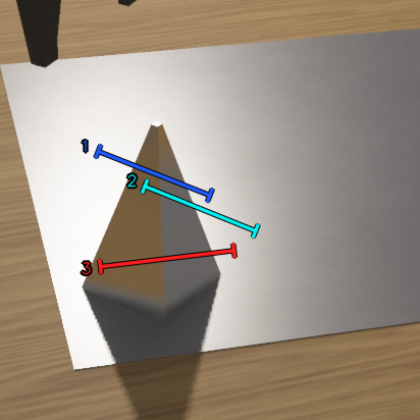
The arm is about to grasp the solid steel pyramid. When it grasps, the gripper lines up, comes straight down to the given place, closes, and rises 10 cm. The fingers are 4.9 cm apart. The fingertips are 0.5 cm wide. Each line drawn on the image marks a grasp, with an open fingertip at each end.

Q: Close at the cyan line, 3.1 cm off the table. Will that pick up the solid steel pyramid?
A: No
